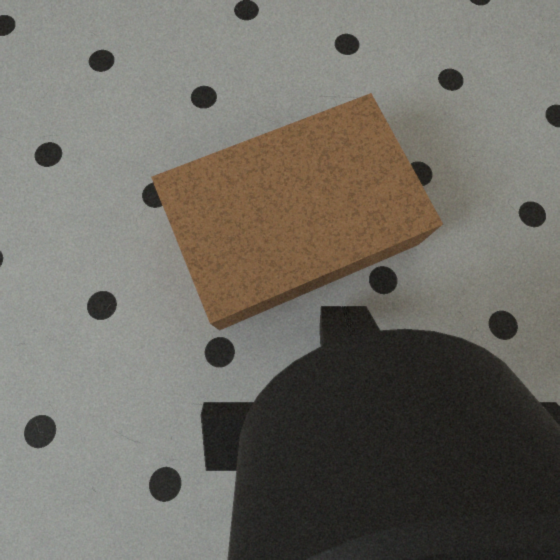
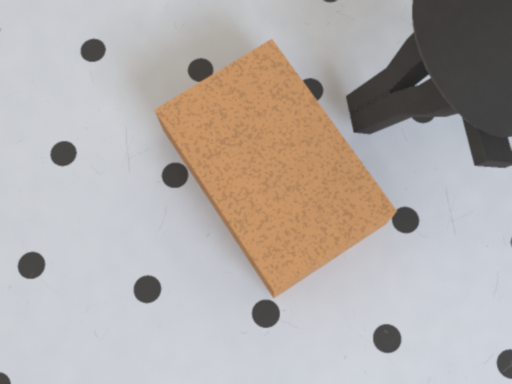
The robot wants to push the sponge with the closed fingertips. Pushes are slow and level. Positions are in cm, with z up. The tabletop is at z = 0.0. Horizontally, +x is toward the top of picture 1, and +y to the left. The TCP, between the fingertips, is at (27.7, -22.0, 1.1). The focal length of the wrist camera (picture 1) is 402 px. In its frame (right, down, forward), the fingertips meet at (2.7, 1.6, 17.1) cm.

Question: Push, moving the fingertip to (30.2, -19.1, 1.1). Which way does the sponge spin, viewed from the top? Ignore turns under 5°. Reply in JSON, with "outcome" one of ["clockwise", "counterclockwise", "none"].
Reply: {"outcome": "clockwise"}

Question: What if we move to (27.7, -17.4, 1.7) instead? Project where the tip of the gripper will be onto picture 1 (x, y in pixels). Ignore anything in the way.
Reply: (232, 316)

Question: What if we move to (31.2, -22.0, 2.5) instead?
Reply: (346, 228)

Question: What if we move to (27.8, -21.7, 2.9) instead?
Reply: (340, 310)

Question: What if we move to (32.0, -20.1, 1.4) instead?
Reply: (297, 220)
